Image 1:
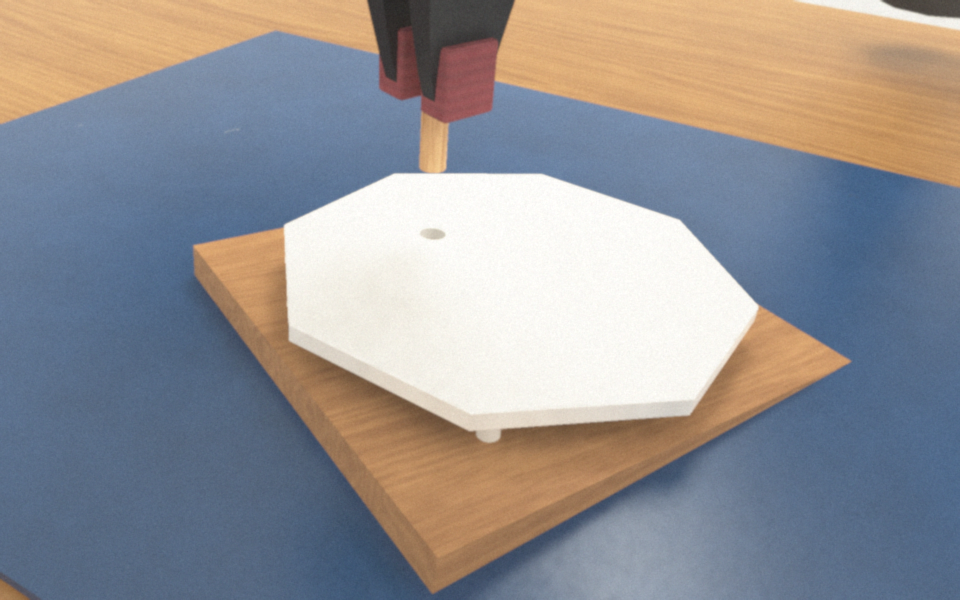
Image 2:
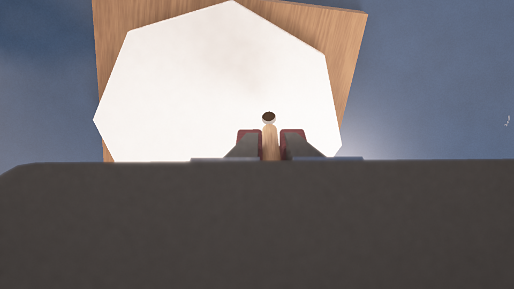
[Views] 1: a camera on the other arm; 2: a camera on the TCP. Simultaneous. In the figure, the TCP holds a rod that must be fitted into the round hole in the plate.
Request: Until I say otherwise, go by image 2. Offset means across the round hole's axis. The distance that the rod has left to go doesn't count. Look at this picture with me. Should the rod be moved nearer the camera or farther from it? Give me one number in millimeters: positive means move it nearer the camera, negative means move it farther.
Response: -2.4 mm

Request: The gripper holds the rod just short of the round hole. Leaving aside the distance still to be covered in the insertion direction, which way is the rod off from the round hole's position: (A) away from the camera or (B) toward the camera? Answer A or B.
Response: B

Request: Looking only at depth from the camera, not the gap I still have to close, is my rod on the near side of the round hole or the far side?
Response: It's on the near side.

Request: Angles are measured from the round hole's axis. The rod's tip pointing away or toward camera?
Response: away

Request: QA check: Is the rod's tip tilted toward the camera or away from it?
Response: The tip is tilted 3° away from the camera.

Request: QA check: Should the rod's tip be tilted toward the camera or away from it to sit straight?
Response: The tip should be tilted 3° toward the camera.
